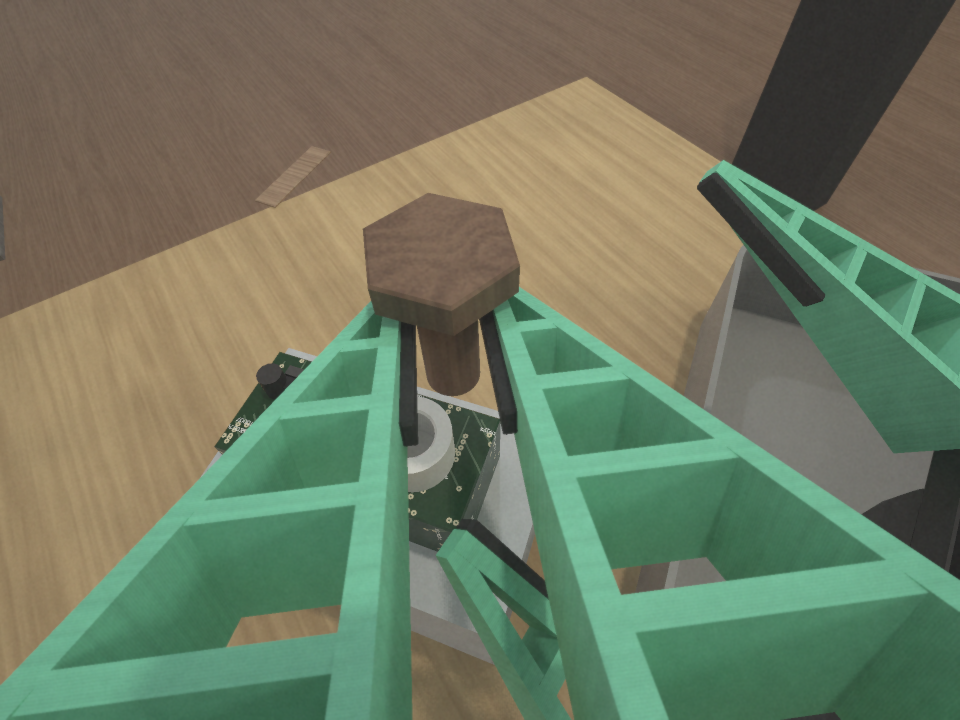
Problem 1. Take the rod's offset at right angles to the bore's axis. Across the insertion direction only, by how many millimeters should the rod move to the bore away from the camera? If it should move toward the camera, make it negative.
-4.2 mm
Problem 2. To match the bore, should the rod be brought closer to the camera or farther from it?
Closer
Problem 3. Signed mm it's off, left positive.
-12.4 mm
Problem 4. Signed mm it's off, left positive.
-12.4 mm
